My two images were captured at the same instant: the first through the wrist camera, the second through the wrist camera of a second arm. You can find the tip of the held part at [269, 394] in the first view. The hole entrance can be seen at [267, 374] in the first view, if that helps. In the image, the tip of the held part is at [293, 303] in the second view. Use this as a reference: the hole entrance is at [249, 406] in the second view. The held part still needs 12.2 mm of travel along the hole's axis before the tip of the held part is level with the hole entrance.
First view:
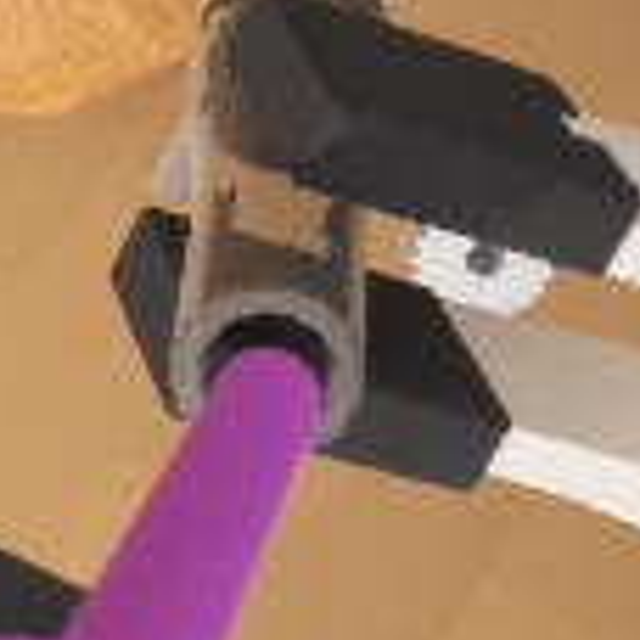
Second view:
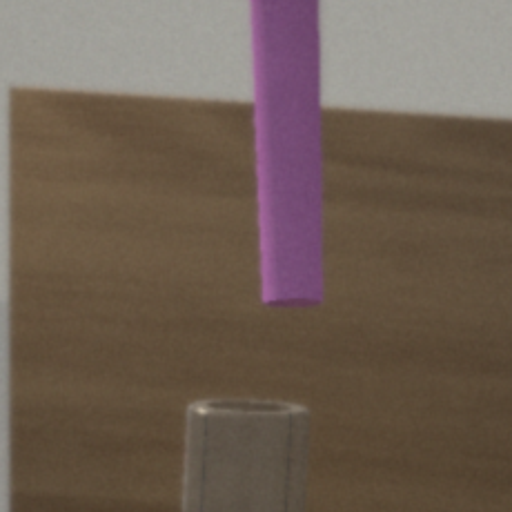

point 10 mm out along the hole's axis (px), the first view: [262, 441]
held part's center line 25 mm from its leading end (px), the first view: [175, 582]
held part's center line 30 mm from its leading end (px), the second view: [286, 61]
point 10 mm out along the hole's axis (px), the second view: [253, 320]
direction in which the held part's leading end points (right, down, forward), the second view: [0.03, 0.98, -0.17]
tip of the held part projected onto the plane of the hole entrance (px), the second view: [287, 406]
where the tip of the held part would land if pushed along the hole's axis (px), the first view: [275, 315]

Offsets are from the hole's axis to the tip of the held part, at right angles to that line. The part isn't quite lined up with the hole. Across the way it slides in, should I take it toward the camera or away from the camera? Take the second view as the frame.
toward

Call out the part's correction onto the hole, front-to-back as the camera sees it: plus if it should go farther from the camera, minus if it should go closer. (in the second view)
-1.7 mm

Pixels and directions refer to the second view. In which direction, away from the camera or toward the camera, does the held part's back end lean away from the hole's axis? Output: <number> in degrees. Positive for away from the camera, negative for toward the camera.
+10

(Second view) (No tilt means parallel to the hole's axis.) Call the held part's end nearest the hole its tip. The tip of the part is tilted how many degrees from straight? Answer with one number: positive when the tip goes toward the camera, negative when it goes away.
+10°

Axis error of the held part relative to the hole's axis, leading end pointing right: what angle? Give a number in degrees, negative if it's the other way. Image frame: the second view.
+4

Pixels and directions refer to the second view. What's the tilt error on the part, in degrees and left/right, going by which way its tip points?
4° right

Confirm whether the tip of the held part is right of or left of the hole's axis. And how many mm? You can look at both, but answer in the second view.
right, 4.5 mm

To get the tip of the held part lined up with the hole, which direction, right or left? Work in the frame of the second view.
left
